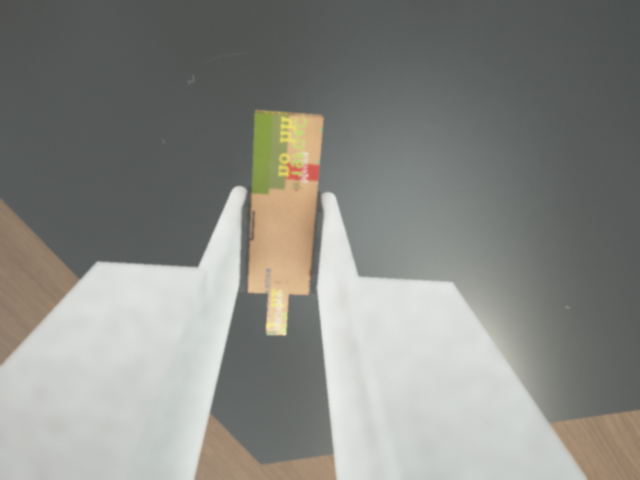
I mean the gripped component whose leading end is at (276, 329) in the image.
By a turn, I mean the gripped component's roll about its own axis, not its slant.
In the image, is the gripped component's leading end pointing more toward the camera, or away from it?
Away
